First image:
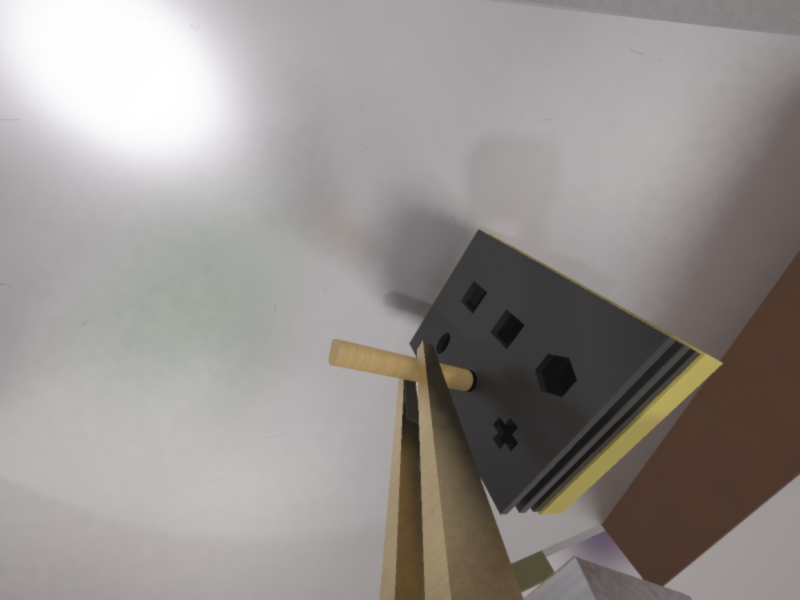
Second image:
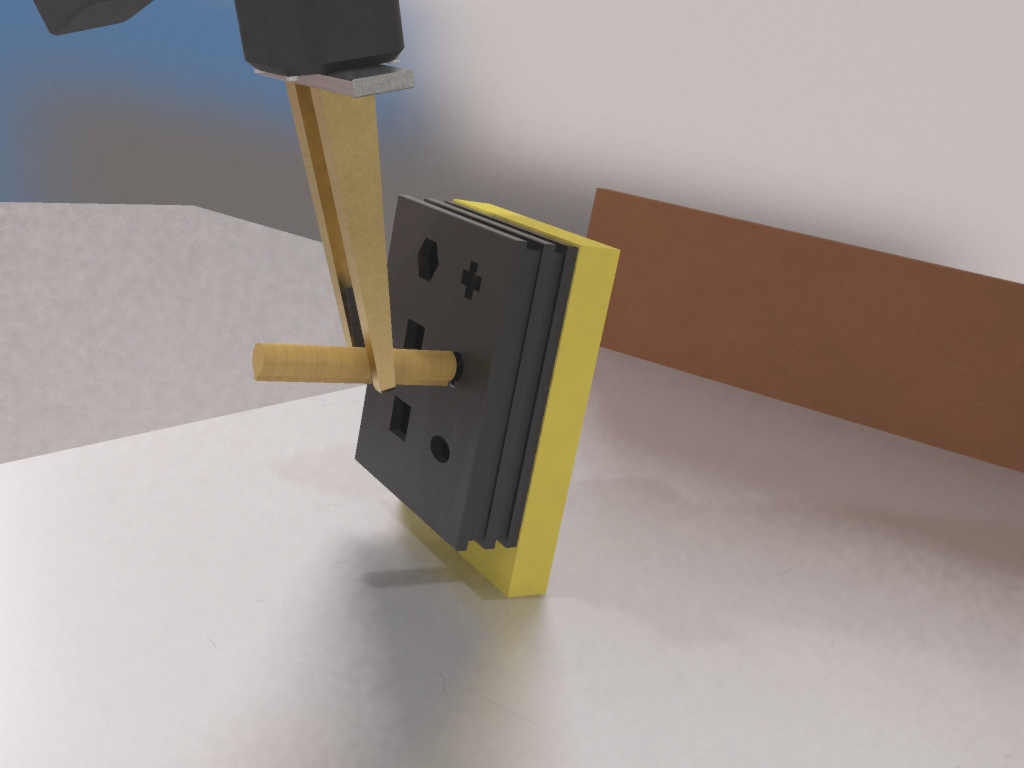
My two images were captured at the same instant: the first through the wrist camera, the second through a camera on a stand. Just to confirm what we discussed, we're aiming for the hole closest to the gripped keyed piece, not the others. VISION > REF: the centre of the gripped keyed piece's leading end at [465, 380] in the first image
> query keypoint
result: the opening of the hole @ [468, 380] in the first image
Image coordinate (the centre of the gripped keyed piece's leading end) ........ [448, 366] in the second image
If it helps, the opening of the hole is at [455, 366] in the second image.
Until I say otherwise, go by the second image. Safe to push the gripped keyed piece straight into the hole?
Yes. It's lined up and straight, so slide it straight in.
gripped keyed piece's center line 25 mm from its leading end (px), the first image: [432, 373]
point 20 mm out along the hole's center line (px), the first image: [443, 375]
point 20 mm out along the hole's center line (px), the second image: [413, 364]
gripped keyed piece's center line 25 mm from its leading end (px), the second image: [396, 364]
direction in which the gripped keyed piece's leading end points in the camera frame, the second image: [0.84, 0.02, 0.54]
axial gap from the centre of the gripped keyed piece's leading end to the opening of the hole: 3.1 mm
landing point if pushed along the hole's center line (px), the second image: [455, 366]
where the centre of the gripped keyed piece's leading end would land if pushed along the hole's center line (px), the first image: [468, 380]
